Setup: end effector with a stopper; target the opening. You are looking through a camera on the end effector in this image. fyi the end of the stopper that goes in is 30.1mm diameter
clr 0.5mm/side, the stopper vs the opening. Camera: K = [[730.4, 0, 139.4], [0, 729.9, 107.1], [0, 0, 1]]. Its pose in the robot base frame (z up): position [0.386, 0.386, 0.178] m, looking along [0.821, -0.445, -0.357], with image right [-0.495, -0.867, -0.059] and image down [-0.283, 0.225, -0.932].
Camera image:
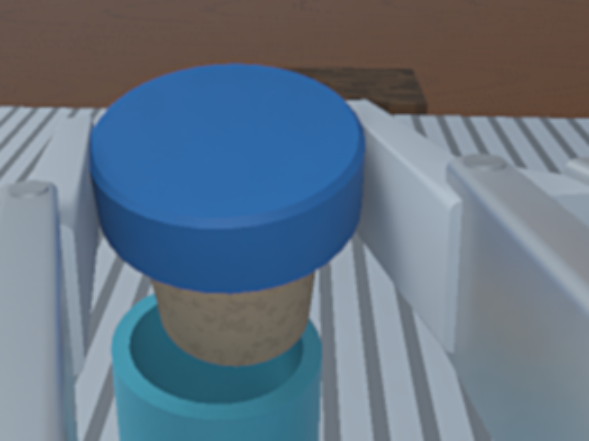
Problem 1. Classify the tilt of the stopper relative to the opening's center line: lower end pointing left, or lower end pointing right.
Right

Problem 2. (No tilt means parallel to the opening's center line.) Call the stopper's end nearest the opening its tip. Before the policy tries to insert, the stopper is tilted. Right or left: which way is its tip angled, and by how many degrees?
Right, 2.3 degrees

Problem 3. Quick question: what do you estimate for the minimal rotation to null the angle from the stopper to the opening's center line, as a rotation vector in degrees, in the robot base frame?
[9, 8, 0]

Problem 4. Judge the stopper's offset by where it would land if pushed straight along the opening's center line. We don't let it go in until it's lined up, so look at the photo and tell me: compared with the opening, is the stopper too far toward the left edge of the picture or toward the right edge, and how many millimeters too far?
Toward the right edge, 4 mm

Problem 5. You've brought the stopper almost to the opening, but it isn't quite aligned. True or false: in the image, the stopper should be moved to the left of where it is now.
True

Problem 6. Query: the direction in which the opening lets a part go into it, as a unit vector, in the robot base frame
[0.00, 0.00, -1.00]

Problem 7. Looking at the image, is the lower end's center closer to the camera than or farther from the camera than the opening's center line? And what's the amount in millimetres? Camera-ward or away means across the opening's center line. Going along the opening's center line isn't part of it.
Farther, 3 mm

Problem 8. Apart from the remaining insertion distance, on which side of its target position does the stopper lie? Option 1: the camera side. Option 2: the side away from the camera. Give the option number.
2

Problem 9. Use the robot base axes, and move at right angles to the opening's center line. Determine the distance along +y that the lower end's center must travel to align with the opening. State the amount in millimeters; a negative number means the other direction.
5

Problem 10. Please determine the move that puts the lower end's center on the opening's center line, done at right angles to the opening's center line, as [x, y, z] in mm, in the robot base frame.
[-0.6, 4.7, 0.0]

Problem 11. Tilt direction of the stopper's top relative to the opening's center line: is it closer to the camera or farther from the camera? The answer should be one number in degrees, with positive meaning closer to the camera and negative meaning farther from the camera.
11.9

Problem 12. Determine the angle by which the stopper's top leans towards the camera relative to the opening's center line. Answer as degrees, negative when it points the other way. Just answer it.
11.9

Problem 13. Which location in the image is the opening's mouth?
(215, 340)

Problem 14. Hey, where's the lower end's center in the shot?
(233, 303)

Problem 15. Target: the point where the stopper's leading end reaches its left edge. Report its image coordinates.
(160, 304)

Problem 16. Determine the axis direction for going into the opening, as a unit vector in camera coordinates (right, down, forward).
[0.06, 0.93, 0.36]

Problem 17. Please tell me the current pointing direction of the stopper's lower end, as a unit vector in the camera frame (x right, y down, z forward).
[0.12, 0.84, 0.54]

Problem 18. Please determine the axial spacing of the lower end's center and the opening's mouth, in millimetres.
6 mm

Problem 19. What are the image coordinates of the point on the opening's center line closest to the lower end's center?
(214, 314)

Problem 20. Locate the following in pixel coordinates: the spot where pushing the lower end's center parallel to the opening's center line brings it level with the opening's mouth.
(234, 329)

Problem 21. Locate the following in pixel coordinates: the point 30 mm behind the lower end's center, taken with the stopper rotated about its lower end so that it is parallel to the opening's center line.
(231, 152)
